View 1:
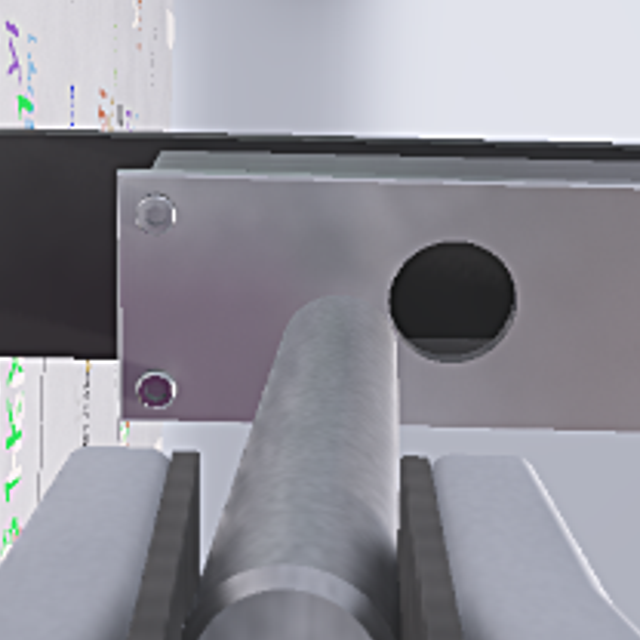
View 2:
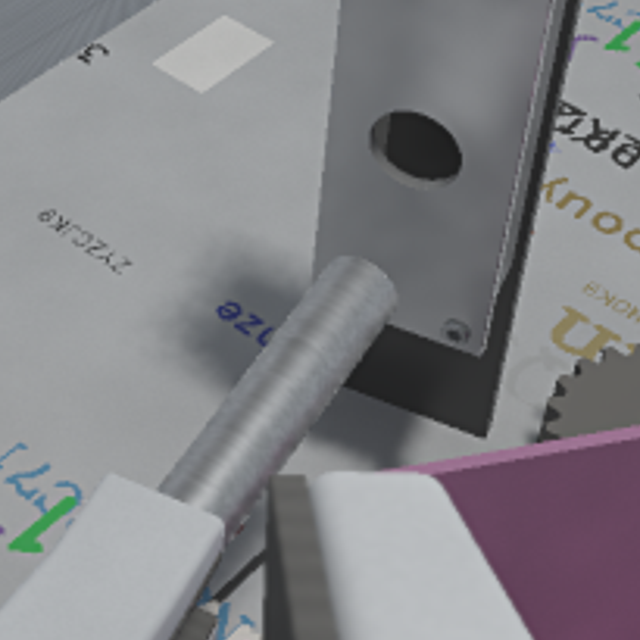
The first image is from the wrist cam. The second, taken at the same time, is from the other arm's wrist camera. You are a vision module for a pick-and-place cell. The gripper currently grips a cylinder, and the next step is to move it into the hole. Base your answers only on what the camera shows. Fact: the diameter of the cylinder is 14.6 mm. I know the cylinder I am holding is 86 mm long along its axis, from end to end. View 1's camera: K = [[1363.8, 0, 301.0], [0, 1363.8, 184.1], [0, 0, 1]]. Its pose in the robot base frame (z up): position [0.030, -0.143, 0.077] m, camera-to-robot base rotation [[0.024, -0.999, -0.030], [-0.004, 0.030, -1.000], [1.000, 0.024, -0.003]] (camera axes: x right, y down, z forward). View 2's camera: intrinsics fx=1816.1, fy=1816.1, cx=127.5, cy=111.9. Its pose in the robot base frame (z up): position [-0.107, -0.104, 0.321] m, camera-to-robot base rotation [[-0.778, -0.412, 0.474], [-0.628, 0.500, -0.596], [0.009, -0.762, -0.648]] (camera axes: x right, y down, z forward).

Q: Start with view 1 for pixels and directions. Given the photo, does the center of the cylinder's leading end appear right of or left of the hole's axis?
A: left

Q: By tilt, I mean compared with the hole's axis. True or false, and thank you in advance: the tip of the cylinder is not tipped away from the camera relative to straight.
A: False

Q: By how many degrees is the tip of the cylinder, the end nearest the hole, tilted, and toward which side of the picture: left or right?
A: 2° to the right

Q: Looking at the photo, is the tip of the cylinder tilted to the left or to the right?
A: To the right.

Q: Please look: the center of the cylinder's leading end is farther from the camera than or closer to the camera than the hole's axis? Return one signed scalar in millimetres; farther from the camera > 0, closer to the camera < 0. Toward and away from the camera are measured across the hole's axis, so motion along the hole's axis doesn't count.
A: -3.6

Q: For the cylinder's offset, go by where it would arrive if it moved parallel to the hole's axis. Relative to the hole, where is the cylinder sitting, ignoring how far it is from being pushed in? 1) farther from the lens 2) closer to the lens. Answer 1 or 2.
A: 2

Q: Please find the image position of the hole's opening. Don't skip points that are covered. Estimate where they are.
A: (452, 302)

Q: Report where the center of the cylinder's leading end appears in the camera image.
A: (339, 349)

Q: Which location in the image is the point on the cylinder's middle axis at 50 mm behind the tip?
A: (317, 486)

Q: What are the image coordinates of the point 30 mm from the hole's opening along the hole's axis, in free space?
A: (477, 383)

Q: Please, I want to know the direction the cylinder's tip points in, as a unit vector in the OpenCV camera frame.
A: [0.07, -0.12, 0.99]

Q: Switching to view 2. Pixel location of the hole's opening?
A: (415, 150)

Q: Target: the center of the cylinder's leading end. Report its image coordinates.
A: (365, 282)

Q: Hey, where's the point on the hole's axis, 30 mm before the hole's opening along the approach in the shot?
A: (355, 252)

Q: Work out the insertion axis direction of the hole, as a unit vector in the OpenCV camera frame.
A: [0.45, -0.57, 0.68]

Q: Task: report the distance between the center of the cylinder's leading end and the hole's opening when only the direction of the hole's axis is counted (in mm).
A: 20.5 mm

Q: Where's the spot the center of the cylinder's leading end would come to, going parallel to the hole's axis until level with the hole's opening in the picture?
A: (404, 214)

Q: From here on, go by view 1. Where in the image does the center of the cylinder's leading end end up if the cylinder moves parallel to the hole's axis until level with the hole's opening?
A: (336, 298)

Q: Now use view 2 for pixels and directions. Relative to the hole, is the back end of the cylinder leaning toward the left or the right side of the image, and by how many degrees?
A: Toward the left side, 5 degrees

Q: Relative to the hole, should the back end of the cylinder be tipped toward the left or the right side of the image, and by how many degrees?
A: Toward the right side, 5 degrees

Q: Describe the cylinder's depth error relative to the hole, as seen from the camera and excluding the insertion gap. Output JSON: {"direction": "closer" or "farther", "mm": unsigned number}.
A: {"direction": "farther", "mm": 15.8}

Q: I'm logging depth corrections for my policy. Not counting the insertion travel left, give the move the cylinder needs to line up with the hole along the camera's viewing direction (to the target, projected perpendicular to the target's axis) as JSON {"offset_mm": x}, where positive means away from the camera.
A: {"offset_mm": -15.8}
